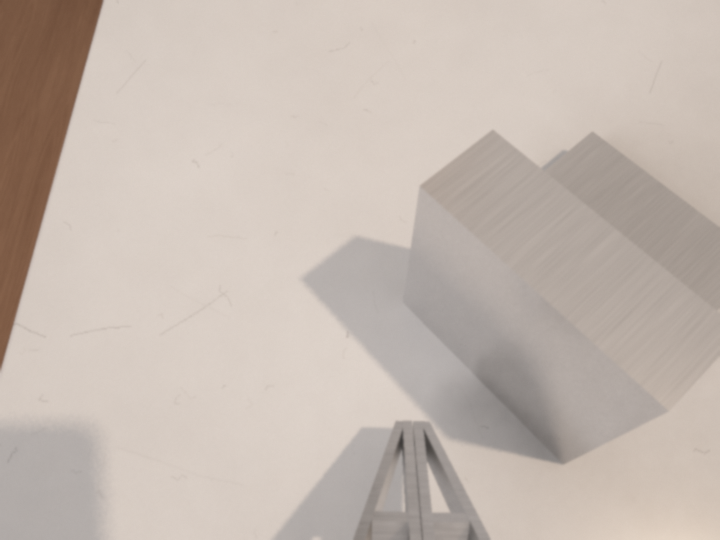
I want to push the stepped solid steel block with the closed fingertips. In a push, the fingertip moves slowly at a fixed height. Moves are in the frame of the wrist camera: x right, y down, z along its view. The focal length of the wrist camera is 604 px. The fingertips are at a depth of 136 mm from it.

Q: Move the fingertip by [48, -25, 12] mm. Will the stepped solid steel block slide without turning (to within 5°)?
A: No
